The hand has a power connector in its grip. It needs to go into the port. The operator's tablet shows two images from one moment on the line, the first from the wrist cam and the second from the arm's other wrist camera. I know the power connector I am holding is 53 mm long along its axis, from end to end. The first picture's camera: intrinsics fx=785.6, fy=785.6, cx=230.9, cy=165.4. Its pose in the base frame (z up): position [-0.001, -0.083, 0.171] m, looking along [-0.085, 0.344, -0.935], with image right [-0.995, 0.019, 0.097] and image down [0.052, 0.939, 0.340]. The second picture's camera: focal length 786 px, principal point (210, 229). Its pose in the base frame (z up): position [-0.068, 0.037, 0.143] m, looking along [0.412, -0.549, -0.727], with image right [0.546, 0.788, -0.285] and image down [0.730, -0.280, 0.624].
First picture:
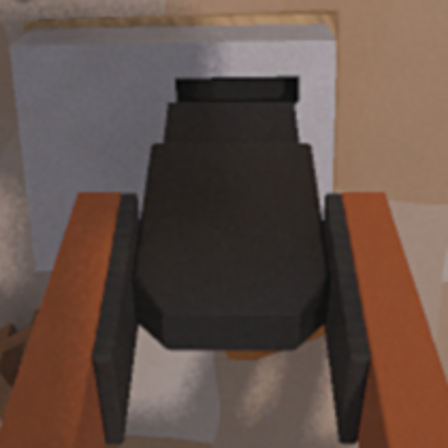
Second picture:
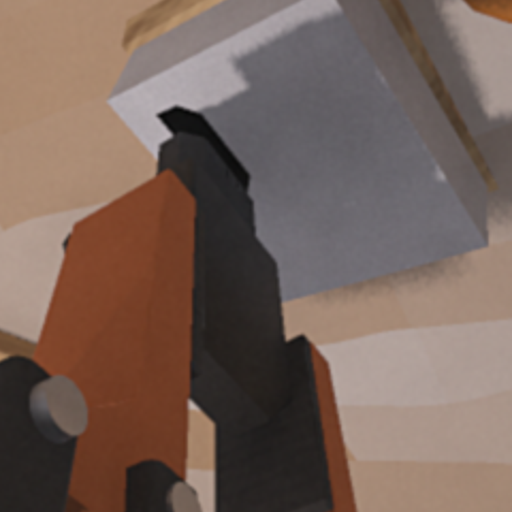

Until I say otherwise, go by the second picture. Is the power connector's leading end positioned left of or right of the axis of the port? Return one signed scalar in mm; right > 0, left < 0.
2.2
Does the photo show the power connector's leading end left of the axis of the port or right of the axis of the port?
right
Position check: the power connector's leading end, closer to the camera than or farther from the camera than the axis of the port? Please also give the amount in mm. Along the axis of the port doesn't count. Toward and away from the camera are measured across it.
0.8 mm closer
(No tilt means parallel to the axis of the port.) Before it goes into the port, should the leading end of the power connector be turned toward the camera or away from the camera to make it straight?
toward
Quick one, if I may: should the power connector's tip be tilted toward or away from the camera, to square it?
Toward
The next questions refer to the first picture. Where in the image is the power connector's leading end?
(231, 119)
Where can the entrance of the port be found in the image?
(237, 97)
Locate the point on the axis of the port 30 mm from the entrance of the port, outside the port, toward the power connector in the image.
(237, 147)
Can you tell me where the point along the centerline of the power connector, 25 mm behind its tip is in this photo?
(231, 203)
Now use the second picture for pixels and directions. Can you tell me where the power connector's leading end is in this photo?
(212, 179)
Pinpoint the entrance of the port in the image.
(209, 152)
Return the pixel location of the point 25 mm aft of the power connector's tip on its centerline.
(213, 262)
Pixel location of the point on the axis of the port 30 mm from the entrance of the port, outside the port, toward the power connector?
(169, 265)
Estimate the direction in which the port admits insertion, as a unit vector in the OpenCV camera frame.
[0.23, -0.70, 0.68]
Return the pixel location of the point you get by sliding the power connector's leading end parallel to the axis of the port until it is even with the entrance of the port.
(221, 153)
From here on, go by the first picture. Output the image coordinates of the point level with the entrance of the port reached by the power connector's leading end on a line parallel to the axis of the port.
(231, 108)
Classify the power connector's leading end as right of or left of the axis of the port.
left
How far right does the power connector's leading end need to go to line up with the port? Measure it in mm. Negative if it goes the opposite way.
1.1
